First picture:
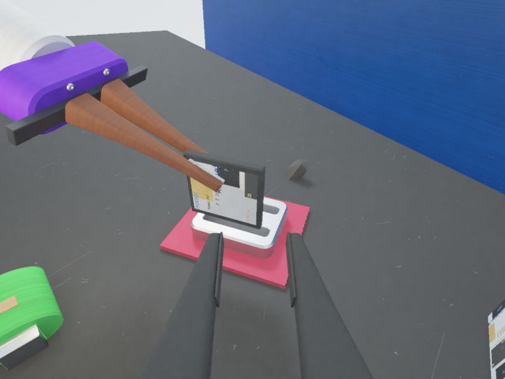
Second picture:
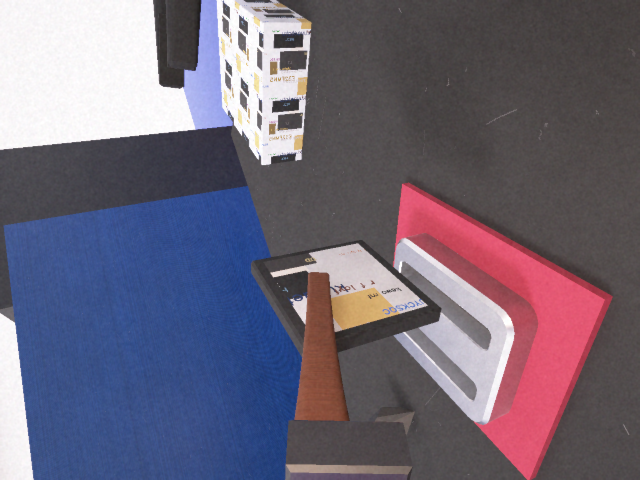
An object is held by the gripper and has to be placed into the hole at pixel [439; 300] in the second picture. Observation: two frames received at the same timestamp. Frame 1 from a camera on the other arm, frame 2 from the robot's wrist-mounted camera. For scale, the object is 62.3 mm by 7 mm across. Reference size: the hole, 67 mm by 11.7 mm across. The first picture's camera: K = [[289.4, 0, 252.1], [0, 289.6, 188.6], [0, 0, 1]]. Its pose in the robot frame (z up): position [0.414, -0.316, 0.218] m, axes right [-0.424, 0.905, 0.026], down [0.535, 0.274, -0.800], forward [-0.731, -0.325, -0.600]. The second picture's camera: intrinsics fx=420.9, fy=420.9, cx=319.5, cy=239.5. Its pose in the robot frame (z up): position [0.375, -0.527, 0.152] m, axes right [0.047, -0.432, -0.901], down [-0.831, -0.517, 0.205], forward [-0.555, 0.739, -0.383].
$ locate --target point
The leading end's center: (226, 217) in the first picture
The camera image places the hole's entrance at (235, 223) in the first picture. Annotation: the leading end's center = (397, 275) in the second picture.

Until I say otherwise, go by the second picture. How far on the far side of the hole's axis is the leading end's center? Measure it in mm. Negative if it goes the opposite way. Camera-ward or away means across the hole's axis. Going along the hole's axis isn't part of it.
-14.6
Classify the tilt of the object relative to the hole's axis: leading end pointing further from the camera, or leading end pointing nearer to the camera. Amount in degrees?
1.3° further
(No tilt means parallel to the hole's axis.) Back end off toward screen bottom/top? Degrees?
Toward screen top, 1.9°
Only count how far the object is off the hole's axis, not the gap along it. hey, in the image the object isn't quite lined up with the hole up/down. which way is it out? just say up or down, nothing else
up
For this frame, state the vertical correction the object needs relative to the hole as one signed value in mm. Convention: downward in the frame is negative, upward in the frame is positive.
-17.3 mm
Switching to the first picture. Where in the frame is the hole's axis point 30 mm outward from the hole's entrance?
(235, 199)
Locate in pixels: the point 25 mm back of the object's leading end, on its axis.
(225, 195)
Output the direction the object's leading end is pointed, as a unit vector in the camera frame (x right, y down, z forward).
[-0.02, 0.78, 0.63]
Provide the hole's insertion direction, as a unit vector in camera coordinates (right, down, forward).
[-0.03, 0.80, 0.60]
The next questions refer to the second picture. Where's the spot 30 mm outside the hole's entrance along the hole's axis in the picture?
(389, 317)
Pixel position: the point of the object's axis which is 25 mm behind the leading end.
(349, 286)
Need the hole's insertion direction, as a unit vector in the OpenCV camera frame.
[0.90, -0.21, 0.38]
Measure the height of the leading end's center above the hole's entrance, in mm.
27.3
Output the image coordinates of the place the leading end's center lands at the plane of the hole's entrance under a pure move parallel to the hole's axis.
(444, 261)
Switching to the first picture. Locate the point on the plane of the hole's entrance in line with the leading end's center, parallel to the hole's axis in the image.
(227, 240)
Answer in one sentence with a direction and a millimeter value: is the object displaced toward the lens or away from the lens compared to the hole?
It is displaced 21.0 mm toward the lens.
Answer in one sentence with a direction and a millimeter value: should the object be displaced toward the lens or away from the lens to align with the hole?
It should be displaced 21.0 mm away from the lens.
